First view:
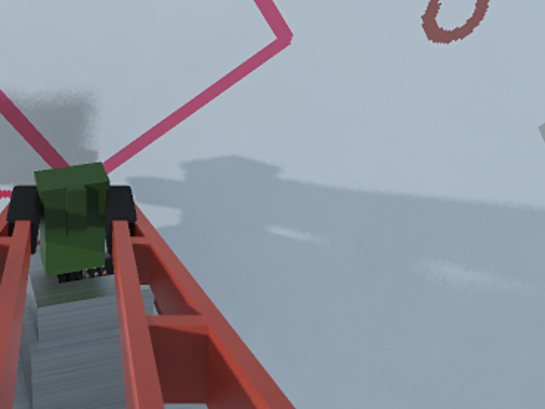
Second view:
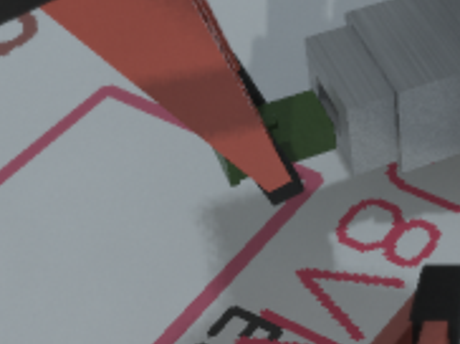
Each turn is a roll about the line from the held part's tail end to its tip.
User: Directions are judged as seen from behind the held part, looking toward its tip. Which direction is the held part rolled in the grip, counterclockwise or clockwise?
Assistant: counterclockwise
